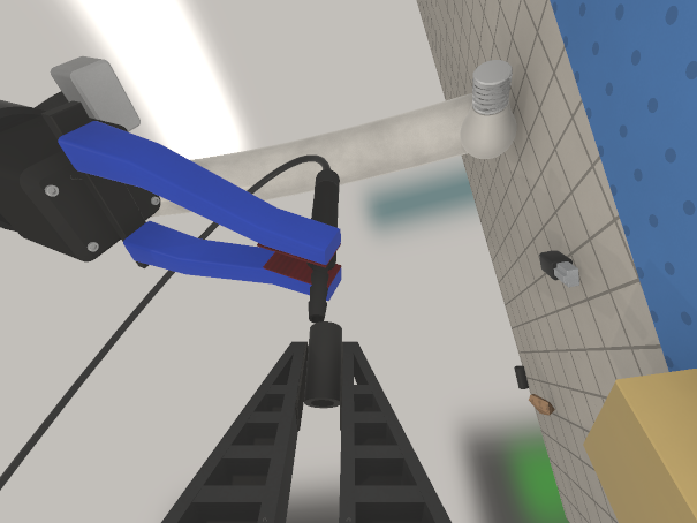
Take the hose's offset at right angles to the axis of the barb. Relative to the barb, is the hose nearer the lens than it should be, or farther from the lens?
Farther
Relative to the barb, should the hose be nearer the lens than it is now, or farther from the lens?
Nearer
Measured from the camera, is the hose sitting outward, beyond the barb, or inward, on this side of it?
Outward
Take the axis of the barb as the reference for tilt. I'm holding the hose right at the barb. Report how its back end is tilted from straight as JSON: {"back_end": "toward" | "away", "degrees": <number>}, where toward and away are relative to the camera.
{"back_end": "away", "degrees": 7}
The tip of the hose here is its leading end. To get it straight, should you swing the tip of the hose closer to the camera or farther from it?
farther
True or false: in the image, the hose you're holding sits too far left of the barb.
False
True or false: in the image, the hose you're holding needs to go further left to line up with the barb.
True
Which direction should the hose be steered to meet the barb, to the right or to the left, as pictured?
It should be steered to the left.
